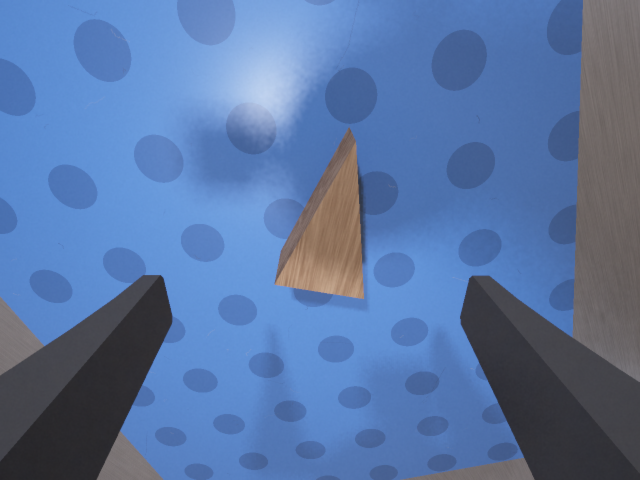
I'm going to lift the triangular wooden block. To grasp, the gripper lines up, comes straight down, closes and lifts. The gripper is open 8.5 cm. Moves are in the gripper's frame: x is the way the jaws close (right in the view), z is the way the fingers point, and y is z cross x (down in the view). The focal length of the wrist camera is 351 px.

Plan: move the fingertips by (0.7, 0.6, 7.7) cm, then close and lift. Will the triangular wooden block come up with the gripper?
Yes

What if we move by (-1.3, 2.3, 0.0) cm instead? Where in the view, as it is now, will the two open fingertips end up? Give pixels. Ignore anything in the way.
(140, 357) and (408, 357)

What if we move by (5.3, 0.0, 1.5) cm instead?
(348, 270) and (608, 271)

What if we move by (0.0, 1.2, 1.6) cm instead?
(192, 298) and (440, 298)

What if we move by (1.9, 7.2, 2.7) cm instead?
(263, 391) and (452, 390)

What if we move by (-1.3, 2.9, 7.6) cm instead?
(209, 254) and (374, 254)

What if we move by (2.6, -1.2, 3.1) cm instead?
(271, 214) and (512, 215)

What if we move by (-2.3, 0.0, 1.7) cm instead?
(117, 266) and (376, 266)
